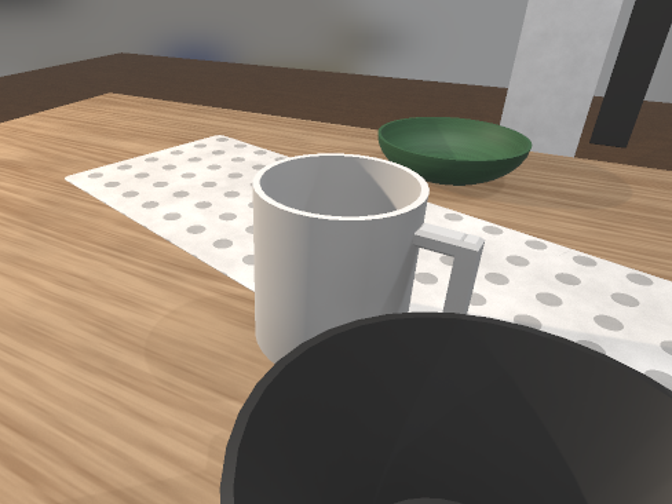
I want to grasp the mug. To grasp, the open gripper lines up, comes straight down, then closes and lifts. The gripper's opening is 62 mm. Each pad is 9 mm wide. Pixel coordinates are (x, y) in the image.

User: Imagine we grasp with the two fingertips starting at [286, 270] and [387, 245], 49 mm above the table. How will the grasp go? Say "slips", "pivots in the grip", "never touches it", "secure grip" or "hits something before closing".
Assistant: hits something before closing
